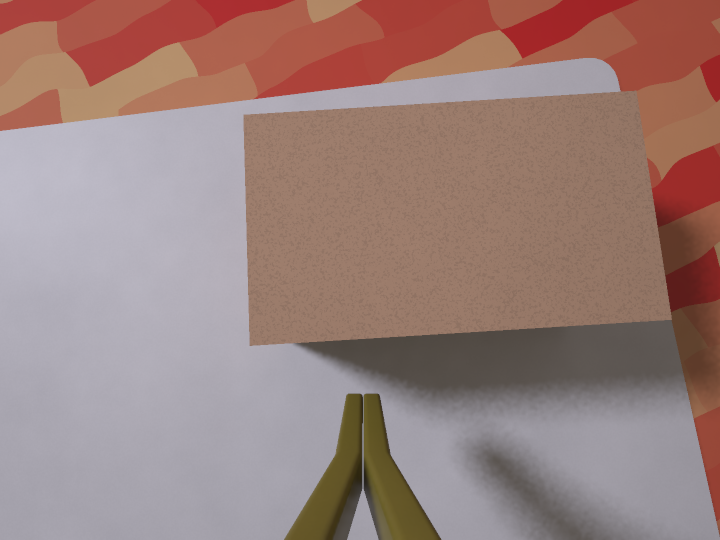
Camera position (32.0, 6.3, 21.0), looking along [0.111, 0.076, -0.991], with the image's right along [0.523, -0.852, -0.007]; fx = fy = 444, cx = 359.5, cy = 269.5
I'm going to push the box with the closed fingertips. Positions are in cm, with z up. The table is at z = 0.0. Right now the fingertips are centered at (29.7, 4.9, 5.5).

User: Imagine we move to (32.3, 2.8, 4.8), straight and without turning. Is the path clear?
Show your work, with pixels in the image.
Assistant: Path of the gripper's tip: (363, 411) to (451, 374)
Height above the table: 5.5 cm to 4.8 cm
Nothing is in the way.
Answer: Yes
